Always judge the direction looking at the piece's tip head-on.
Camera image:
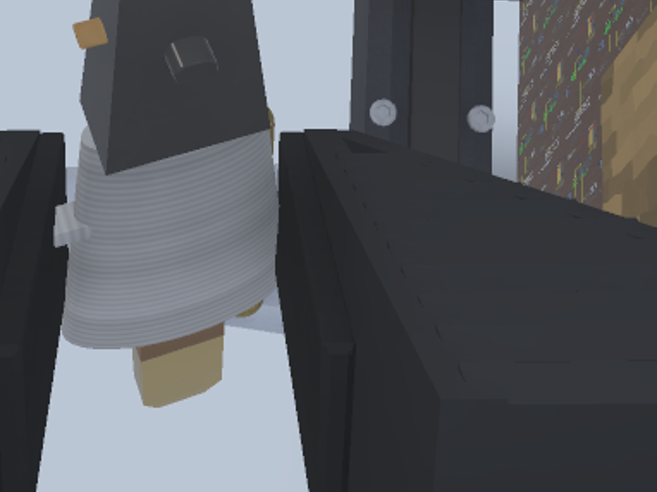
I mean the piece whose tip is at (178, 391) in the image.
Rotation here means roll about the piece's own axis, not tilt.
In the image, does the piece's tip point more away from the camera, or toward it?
away
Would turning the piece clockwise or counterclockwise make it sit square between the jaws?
counterclockwise
